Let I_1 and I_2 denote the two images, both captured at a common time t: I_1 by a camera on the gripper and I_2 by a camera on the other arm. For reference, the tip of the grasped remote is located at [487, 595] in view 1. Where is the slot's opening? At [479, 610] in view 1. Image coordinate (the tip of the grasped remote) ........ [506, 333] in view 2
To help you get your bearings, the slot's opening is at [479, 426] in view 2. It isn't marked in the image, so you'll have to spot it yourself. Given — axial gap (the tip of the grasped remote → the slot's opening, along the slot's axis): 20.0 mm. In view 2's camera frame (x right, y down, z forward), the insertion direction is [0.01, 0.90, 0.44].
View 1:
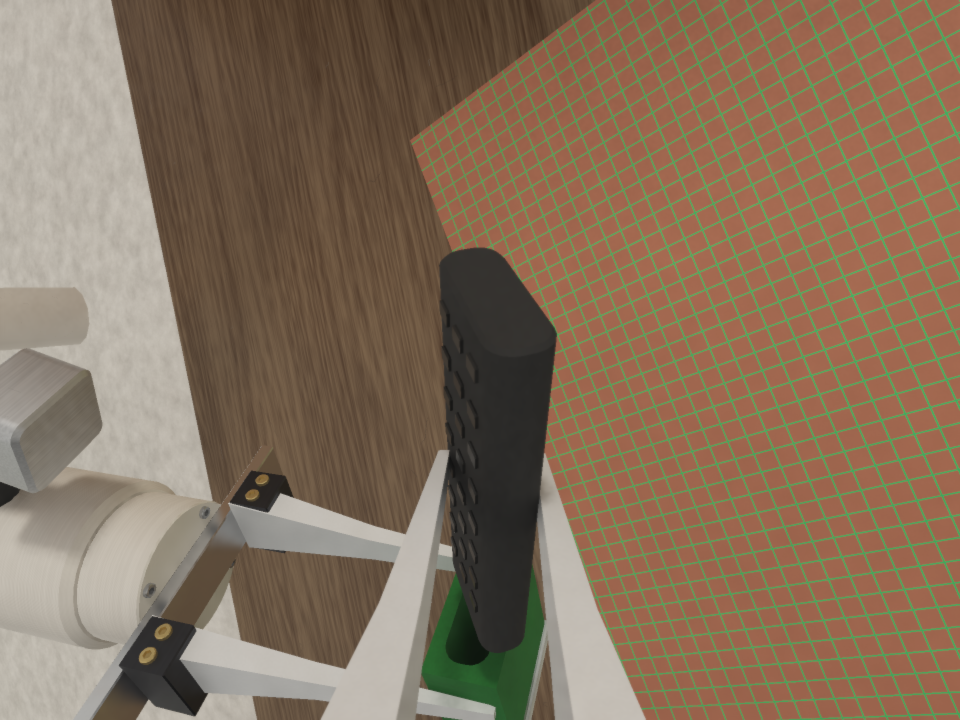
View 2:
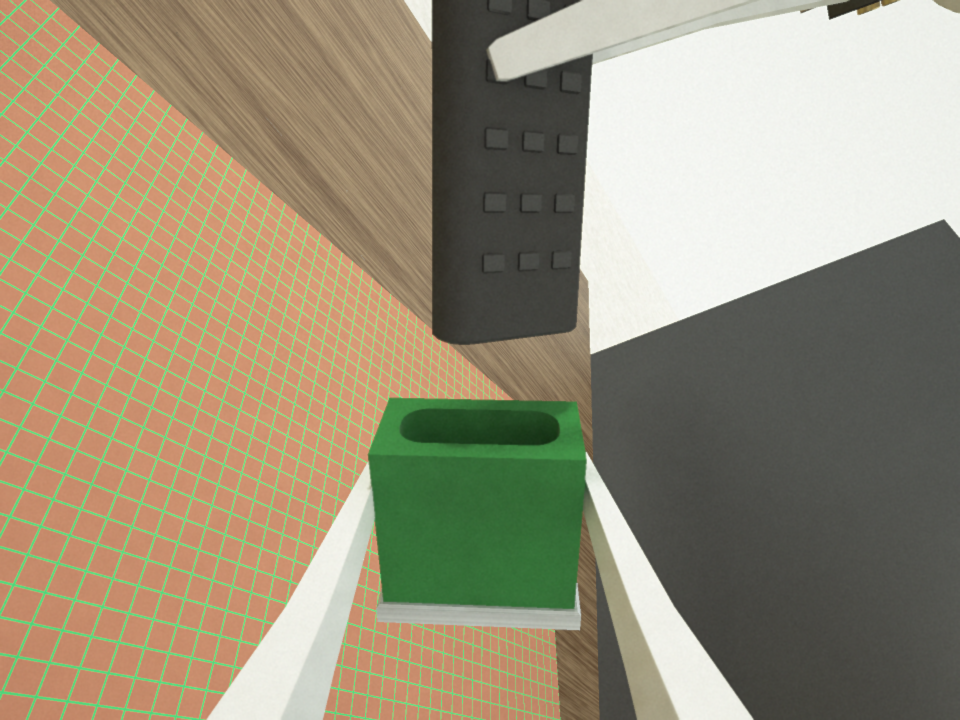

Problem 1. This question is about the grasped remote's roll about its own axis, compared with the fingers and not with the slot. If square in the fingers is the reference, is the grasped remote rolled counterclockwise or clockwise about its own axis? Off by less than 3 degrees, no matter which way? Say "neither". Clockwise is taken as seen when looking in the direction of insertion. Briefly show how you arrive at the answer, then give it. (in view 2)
Across its tip, its midline runs from [441, 340] to [564, 326]
Square in the fingers, that would run from [433, 335] to [577, 331]
So it's rolled about 21° counterclockwise
Answer: counterclockwise
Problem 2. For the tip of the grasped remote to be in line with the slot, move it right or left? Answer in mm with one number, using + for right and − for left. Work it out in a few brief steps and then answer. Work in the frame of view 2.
Tip at [506, 333], slot at [479, 426]
Gap along the axis ≈ 20.0 mm
Pushed straight in, it lands at [505, 408]
Its miss has a component of 26.1 px right
Scale that way ≈ 4.21 px/mm
Offset = 26.1 / 4.21 = 6.2 mm
Answer: -6.2
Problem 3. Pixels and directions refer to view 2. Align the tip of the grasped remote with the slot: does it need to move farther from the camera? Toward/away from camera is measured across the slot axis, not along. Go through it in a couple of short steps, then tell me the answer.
View 2: tip at [506, 333], slot at [479, 426]
View 1: tip at [487, 595], slot at [479, 610]
Let g be the gap along the axis, d the offset away from view 2's camera, and s the offset to the right in view 2
s ≈ 6.2 mm
In view 2 it looks 21.1 mm out along the axis: 0.85 g + 0.53 d - 0.01 s = 21.1
In view 1 it looks 3.6 mm across the axis (right is positive): 0.86 d - 0.51 s = 3.6
Solving: g = 20.0 mm, d = 7.9 mm
Answer: no
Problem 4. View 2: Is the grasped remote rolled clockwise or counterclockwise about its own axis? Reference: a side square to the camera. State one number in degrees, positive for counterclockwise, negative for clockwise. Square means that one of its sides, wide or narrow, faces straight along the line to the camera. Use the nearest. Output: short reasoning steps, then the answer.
Across its tip, its midline runs from [441, 340] to [564, 326]
Square to the camera, that would run from [433, 331] to [581, 335]
So it's rolled about 35° counterclockwise
Answer: +35
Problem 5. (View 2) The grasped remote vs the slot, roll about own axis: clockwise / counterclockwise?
counterclockwise
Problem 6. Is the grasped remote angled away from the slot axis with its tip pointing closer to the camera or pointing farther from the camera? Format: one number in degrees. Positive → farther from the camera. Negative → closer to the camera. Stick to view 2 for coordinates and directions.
-11
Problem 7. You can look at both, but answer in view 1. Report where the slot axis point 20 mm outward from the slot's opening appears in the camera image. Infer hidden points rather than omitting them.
[467, 574]
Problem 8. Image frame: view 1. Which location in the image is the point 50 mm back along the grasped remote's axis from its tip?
[489, 493]
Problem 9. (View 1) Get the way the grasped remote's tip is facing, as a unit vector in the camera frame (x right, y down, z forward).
[0.00, 0.76, 0.65]
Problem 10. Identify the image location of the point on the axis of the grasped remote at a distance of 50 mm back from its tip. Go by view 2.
[514, 98]
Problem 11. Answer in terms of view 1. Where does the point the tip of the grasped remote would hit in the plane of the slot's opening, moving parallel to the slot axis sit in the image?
[497, 631]
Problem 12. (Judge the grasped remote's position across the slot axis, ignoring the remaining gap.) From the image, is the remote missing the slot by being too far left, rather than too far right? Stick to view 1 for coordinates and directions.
No
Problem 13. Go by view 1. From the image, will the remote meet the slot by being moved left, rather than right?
Yes
